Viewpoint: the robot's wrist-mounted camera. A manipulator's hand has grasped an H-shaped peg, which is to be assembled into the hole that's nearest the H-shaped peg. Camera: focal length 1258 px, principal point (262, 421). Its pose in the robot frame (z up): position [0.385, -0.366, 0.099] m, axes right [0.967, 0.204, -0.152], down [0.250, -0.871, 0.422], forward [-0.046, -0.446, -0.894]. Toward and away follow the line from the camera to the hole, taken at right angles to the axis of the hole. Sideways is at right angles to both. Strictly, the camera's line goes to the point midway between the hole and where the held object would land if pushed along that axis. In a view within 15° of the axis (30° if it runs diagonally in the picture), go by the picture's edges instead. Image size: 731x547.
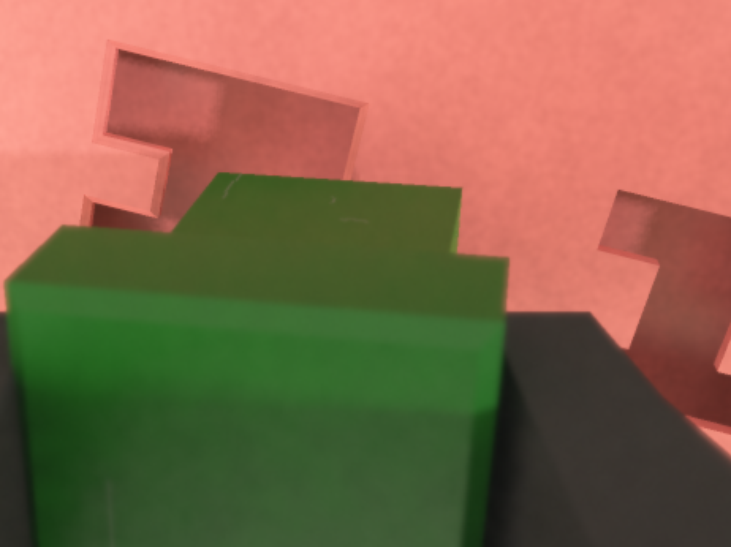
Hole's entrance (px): (212, 200)
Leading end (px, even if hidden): (336, 290)
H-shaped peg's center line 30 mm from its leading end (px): (249, 509)
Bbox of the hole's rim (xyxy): [82, 51, 352, 337]
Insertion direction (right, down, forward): [0.15, -0.42, 0.89]
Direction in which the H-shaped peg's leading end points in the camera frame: [0.20, -0.46, 0.87]
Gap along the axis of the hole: 4.1 mm
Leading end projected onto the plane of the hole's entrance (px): (341, 271)
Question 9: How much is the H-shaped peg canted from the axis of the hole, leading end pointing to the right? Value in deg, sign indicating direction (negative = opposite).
1.3
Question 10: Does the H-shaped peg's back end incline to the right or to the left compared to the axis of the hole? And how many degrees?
Left, 1.3 degrees
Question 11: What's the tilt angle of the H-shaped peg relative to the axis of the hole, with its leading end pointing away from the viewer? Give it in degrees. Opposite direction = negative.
-3.3
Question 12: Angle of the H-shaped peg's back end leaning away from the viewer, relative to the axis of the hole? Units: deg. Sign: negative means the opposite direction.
3.3
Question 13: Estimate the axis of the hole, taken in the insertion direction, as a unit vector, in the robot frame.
[0.00, 0.00, -1.00]
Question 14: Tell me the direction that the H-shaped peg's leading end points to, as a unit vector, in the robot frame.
[0.04, 0.05, -1.00]
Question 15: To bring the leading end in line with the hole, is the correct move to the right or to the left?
Left
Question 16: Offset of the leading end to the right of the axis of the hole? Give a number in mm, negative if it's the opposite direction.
10.8
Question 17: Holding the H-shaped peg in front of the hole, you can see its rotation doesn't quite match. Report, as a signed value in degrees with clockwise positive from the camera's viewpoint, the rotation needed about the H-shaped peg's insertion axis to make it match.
+11.1 degrees
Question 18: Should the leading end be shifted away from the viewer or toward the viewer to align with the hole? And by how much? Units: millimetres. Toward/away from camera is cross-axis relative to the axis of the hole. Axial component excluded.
Toward, 0.5 mm
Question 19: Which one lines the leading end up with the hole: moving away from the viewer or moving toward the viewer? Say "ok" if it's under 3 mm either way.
ok
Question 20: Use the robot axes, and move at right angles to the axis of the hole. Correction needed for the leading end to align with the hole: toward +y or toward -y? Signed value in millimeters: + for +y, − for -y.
2.9
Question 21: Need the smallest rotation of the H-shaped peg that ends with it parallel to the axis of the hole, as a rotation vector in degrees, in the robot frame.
[-3, 2, 0]
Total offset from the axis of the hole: 10.9 mm
